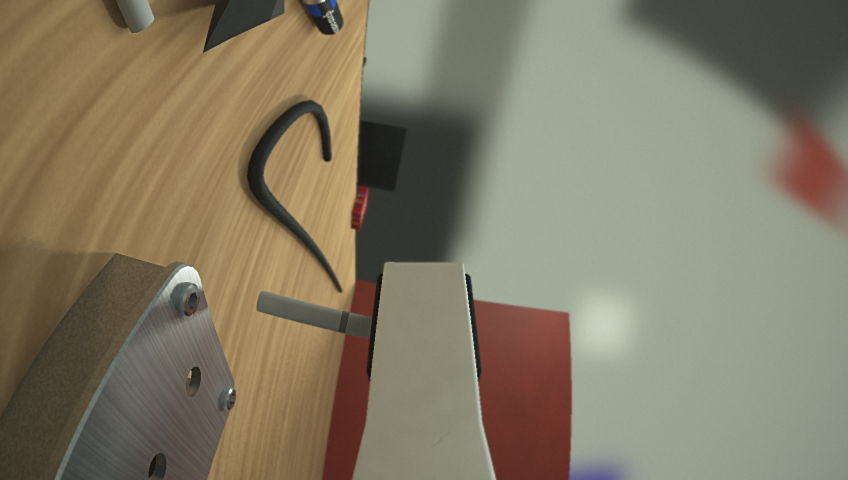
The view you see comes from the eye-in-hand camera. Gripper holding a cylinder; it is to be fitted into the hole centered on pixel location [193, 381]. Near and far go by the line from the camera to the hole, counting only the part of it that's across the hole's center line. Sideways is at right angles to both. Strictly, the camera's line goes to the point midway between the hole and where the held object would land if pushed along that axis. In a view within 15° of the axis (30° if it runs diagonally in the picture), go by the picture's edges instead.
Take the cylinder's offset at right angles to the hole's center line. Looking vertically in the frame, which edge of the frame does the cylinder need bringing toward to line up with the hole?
The bottom edge
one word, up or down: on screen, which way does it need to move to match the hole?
down
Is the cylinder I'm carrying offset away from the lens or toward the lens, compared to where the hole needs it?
It's offset away from the lens.
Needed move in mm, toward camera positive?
7 mm
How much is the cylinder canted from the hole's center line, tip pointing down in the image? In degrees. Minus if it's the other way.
-2
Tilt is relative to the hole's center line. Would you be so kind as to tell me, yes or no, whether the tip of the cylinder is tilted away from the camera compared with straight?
No
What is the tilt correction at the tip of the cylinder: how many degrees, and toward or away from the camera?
6° away from the camera
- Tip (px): [259, 300]
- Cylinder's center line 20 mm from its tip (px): [361, 326]
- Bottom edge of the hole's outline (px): [191, 397]
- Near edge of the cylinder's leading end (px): [257, 298]
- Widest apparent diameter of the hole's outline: 31 px
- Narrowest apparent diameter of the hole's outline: 14 px
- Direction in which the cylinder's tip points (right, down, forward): [-0.95, -0.24, -0.18]
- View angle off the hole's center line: 64 degrees
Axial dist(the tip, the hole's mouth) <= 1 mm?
No
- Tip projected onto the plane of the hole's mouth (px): [228, 293]
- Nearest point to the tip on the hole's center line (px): [228, 392]
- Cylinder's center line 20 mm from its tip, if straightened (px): [362, 321]
